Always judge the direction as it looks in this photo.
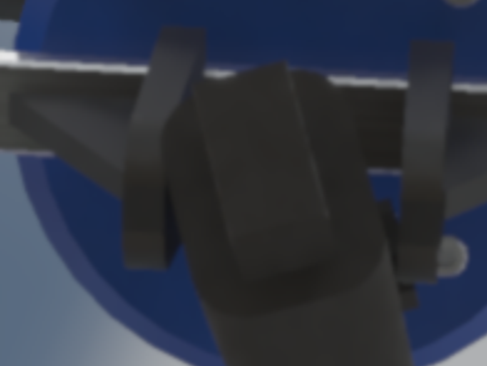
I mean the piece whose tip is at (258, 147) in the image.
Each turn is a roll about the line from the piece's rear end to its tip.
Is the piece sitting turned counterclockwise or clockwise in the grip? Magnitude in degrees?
counterclockwise, 17 degrees
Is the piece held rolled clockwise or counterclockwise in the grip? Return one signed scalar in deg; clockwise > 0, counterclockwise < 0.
-17
